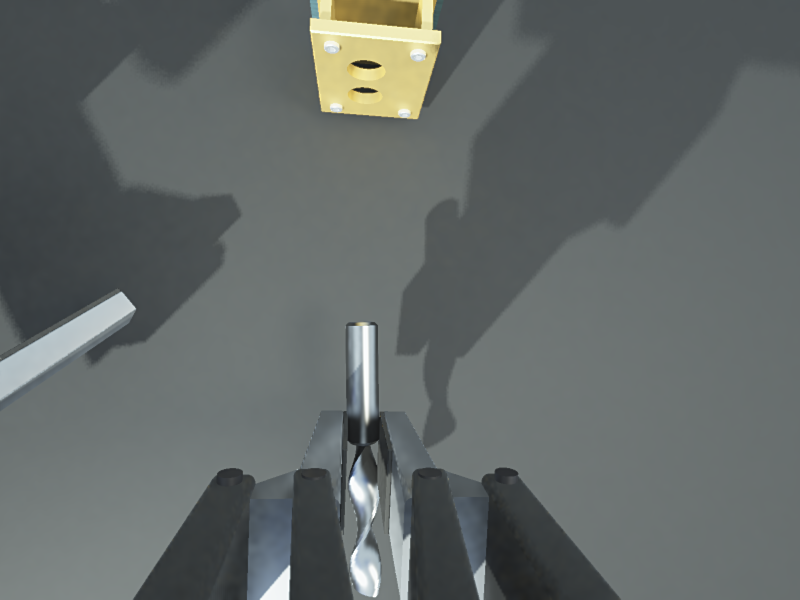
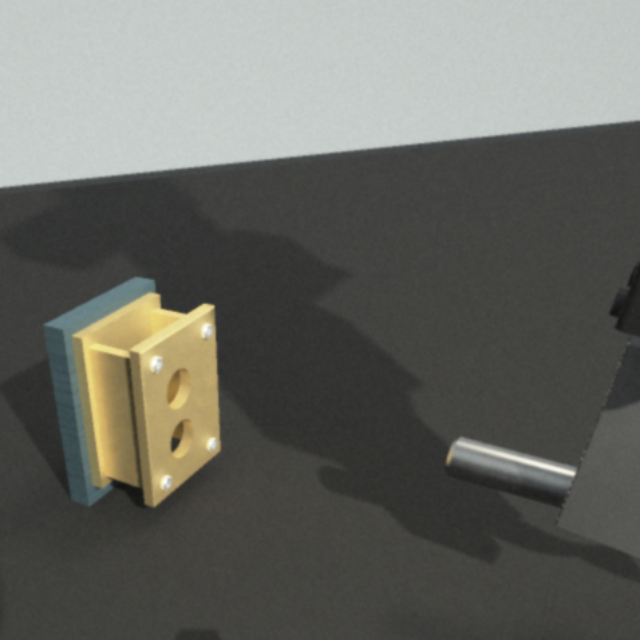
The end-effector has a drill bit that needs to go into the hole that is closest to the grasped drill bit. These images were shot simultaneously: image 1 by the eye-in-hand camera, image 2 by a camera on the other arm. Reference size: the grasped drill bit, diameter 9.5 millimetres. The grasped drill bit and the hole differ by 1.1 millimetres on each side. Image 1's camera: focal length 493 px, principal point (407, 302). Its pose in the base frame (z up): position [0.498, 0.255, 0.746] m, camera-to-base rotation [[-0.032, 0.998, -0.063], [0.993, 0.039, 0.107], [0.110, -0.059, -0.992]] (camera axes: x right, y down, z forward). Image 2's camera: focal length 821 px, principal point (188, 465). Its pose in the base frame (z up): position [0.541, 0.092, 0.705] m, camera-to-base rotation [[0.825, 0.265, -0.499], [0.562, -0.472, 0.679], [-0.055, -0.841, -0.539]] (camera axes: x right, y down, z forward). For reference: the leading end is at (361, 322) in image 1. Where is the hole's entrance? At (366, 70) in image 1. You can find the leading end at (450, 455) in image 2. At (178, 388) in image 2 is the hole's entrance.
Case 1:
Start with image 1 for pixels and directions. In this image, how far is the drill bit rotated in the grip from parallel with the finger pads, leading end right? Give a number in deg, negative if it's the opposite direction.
-3
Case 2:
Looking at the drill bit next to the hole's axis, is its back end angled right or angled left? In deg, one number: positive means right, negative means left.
3
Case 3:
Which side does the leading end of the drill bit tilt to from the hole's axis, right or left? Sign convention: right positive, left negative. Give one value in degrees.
-3
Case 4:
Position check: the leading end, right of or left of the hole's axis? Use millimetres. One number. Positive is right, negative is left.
1.5
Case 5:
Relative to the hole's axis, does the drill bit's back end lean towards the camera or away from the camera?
away
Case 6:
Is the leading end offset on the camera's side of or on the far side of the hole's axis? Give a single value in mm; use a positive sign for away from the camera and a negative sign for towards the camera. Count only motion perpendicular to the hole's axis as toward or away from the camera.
-0.6
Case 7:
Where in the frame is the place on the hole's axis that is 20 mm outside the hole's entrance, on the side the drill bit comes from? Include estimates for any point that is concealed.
(363, 135)
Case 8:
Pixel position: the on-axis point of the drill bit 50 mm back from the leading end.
(364, 493)
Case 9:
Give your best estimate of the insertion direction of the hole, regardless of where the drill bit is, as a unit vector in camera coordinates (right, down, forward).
[0.03, -1.00, 0.06]
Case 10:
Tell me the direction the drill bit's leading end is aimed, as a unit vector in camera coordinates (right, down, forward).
[-0.02, -1.00, 0.01]
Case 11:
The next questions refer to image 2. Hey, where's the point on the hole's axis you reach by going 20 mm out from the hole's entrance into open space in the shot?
(240, 405)
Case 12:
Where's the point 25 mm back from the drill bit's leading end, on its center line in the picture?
(564, 486)
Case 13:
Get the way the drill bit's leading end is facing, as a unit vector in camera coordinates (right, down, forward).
[-0.86, -0.28, 0.44]
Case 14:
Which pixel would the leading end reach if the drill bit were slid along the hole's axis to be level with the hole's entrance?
(181, 384)
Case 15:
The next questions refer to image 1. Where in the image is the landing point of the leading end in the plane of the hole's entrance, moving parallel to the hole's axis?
(371, 70)
